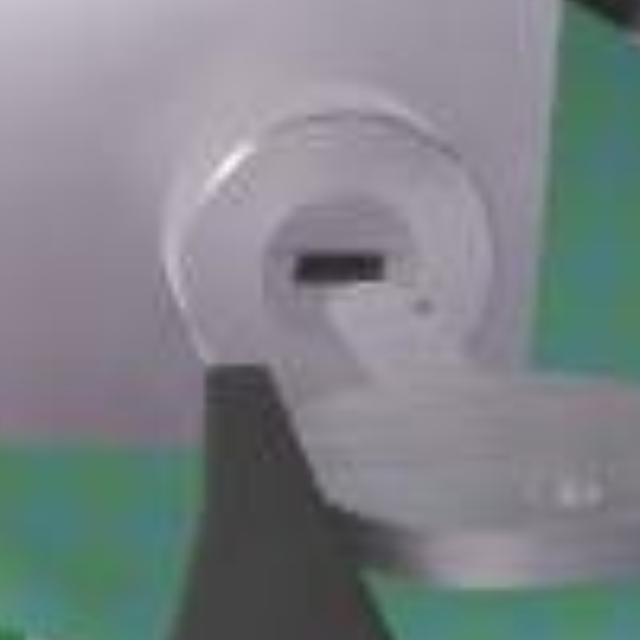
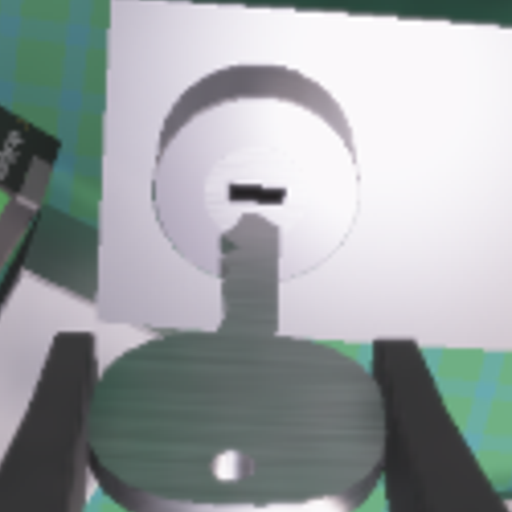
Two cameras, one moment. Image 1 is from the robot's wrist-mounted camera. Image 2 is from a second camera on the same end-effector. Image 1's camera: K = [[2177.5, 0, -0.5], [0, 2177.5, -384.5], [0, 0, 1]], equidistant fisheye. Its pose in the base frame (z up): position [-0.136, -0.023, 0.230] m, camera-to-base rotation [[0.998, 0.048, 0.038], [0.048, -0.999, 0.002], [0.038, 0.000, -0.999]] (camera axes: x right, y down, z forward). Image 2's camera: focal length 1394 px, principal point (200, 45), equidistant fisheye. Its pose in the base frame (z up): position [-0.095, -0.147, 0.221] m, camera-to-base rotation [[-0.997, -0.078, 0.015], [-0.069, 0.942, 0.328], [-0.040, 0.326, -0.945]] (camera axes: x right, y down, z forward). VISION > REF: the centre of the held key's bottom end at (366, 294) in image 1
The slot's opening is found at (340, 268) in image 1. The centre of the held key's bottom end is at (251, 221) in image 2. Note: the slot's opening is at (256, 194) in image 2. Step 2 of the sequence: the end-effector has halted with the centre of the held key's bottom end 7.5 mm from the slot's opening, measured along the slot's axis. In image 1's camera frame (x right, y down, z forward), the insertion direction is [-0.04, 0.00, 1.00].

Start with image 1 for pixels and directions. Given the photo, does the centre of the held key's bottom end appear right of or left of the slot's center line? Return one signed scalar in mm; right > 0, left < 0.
1
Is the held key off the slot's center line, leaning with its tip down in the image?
yes
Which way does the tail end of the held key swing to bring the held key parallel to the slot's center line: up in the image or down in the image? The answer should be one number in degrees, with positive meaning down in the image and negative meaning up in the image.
2
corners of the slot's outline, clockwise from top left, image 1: (296, 253), (386, 253), (383, 283), (294, 283)
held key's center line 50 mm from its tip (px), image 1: (565, 525)
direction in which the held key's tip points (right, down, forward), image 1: [-0.06, 0.04, 1.00]
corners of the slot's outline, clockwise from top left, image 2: (227, 182), (286, 187), (284, 205), (226, 201)
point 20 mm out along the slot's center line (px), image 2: (255, 270)
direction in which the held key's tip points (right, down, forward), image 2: [0.06, -0.36, 0.93]
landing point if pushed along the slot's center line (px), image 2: (251, 195)
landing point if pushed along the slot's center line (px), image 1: (348, 266)
